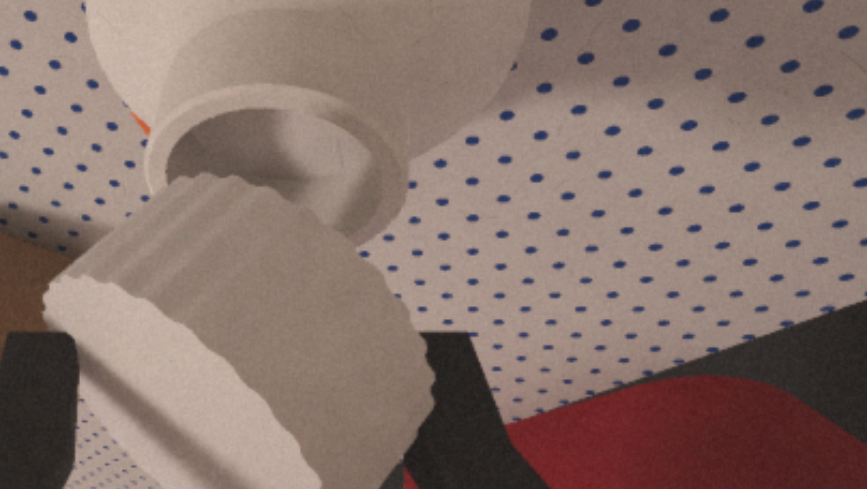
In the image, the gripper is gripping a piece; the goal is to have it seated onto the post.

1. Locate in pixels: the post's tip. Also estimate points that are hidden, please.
(271, 187)

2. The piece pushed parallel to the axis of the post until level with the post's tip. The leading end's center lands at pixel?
(293, 173)

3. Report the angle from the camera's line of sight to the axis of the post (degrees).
49

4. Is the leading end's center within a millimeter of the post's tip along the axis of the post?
no

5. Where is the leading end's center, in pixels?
(275, 317)

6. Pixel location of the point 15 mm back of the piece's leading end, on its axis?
(211, 385)

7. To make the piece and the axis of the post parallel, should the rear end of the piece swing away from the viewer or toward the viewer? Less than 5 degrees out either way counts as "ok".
ok

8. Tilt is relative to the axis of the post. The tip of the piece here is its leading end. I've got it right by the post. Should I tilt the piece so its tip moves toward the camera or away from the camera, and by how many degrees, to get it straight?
Tip toward the camera, 4°

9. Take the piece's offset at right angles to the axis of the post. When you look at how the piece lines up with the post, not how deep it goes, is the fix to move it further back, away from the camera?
Yes

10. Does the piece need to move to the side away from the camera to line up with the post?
Yes

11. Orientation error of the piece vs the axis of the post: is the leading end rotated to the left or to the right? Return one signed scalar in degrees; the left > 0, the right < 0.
-30

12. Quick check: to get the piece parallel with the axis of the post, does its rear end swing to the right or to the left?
right

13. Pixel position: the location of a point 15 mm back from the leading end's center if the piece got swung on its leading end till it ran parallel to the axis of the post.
(263, 410)

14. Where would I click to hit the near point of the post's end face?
(282, 93)
